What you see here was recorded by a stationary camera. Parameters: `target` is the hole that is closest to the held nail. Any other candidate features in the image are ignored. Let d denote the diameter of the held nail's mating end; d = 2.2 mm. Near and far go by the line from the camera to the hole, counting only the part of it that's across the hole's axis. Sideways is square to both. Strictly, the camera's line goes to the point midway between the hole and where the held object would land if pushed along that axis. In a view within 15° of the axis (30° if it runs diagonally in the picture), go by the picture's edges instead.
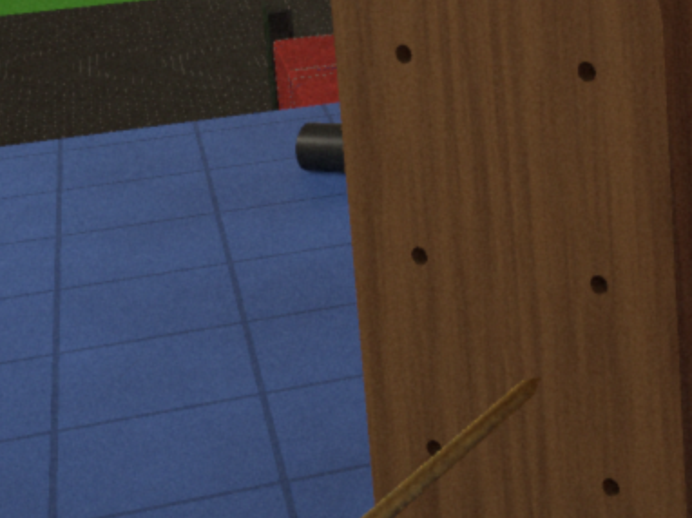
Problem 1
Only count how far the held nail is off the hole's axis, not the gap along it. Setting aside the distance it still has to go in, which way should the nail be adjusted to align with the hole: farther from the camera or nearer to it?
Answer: Nearer
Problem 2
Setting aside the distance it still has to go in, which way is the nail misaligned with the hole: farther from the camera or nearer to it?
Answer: Farther
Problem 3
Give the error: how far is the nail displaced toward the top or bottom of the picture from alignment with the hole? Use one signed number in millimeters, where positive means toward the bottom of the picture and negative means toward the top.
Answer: +4.9 mm
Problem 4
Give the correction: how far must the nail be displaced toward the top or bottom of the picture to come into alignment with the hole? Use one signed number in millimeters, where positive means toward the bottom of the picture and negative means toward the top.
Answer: -4.9 mm
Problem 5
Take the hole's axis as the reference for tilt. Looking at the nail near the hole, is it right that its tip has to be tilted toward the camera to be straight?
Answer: Yes
